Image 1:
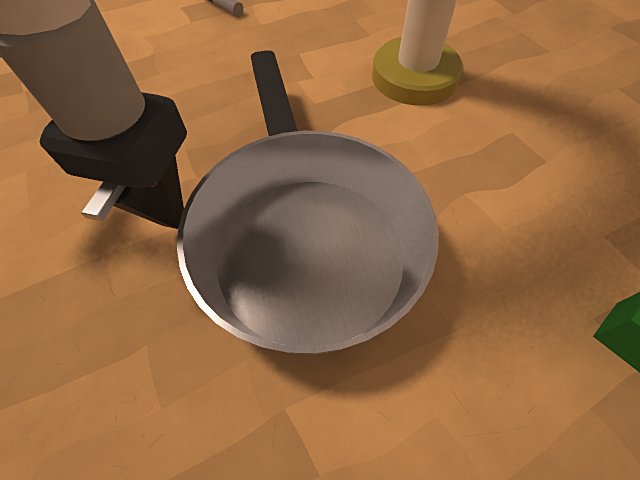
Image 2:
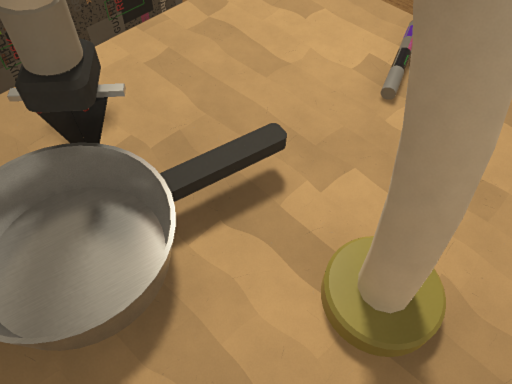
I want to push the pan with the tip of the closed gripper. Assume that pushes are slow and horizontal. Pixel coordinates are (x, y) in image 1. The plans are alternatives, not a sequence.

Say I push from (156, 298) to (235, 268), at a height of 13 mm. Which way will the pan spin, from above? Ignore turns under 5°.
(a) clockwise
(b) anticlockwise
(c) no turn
c

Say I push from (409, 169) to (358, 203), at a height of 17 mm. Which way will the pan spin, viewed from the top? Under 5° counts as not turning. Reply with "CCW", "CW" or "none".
none

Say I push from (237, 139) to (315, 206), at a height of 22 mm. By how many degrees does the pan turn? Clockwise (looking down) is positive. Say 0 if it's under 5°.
10

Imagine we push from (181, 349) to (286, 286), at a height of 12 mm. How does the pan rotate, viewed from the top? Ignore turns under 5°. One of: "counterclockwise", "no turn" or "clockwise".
counterclockwise

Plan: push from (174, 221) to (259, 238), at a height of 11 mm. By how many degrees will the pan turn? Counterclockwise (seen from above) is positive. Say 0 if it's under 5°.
0

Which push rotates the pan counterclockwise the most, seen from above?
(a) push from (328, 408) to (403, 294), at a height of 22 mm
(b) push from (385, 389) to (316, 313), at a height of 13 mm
(a)
